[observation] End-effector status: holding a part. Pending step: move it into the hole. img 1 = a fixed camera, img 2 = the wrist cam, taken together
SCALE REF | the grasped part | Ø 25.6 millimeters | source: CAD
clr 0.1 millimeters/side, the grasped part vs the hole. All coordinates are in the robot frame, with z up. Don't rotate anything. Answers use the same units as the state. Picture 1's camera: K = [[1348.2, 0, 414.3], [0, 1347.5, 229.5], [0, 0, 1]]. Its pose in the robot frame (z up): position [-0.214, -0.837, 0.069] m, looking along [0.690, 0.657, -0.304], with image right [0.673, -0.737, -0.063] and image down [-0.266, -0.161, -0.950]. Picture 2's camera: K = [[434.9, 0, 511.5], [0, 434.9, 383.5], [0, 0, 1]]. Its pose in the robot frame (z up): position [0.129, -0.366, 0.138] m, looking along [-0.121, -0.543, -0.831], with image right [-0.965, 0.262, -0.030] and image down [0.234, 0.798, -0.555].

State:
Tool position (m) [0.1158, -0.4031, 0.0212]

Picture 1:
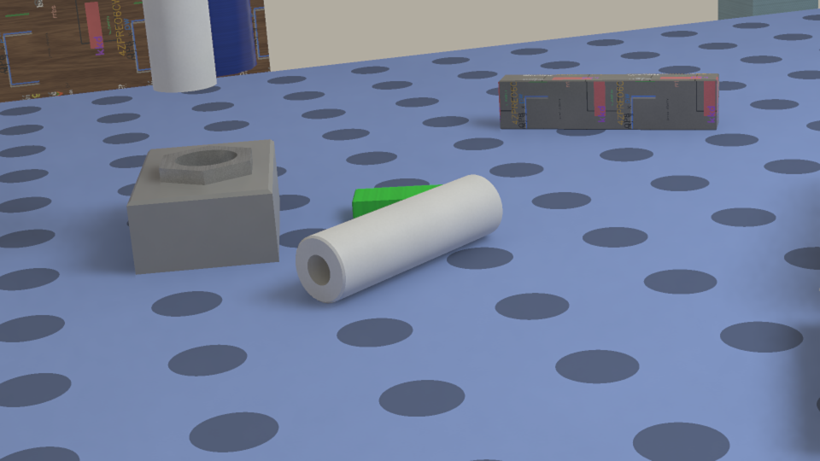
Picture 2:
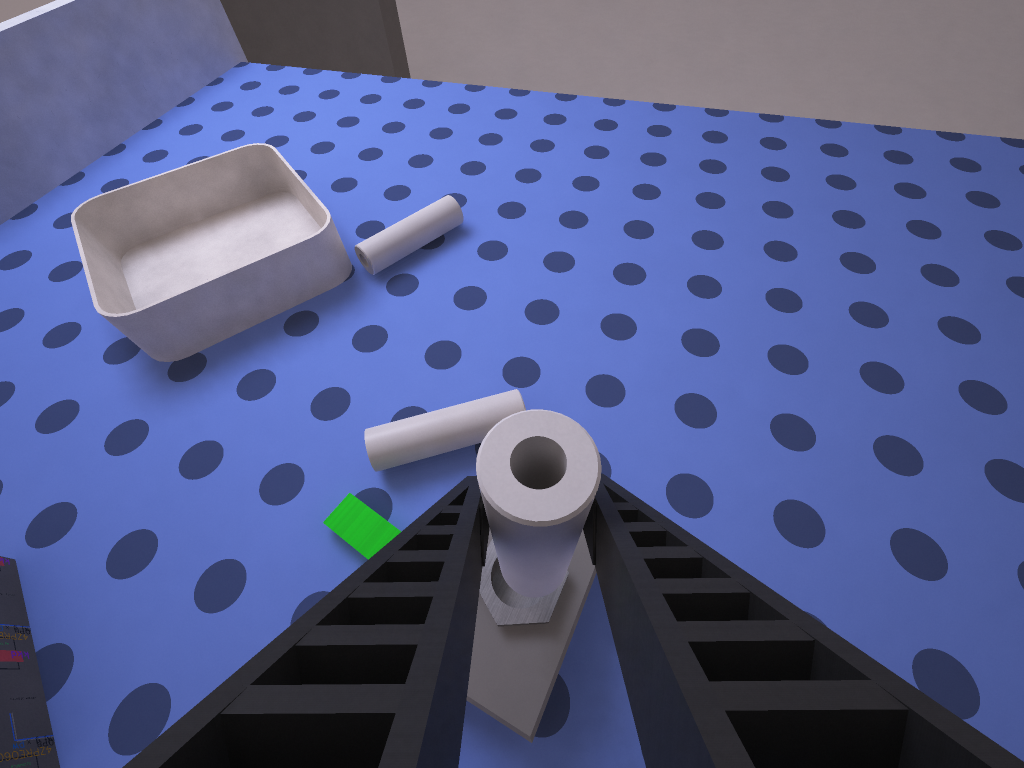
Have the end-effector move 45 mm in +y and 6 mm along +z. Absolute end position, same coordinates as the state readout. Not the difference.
[0.1158, -0.3581, 0.0272]
